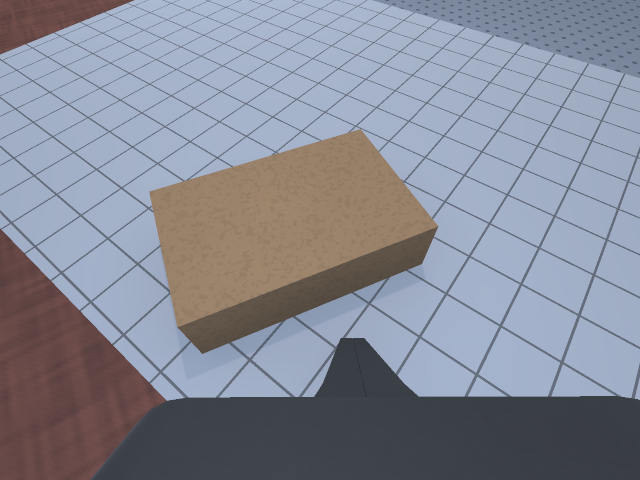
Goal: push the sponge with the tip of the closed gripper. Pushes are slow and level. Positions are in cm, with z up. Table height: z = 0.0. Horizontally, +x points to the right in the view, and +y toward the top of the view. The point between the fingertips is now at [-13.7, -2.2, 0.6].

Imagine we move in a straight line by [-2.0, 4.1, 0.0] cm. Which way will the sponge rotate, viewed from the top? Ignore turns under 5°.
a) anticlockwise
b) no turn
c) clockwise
b

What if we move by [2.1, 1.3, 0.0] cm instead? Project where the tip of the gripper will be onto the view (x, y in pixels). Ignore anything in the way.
[405, 312]
